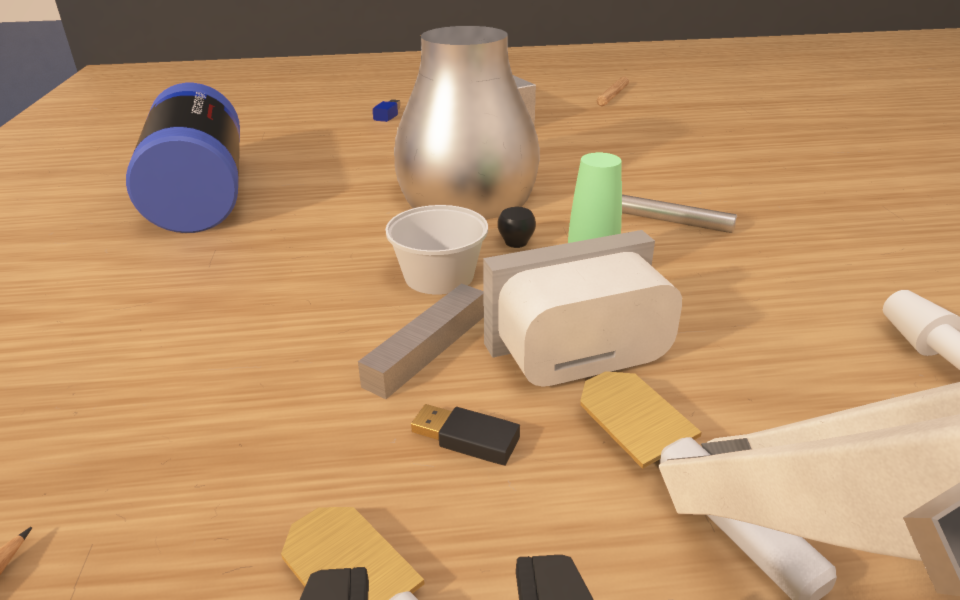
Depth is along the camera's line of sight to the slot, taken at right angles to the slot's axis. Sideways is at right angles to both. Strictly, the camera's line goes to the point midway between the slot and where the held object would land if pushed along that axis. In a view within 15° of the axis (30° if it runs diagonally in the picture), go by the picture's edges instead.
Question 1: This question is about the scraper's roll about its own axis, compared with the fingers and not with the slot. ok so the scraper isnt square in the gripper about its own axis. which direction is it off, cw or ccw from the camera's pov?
ccw
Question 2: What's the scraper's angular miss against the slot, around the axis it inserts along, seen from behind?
6 degrees counterclockwise
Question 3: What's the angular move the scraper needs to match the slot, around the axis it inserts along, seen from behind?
6 degrees clockwise
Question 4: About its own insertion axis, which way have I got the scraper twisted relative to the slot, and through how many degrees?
Counterclockwise, through 6 degrees.
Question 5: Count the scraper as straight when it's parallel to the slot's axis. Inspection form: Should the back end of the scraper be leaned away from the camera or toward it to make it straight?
The back end should be leaned 6° toward the camera.
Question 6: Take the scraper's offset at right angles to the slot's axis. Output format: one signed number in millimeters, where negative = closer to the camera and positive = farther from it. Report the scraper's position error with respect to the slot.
2
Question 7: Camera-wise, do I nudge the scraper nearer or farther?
nearer
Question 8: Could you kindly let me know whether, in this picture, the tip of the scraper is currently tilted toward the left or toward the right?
The tip is tilted toward the left.
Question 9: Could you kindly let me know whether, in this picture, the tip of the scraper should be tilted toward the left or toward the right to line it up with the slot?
The tip should be tilted toward the right.
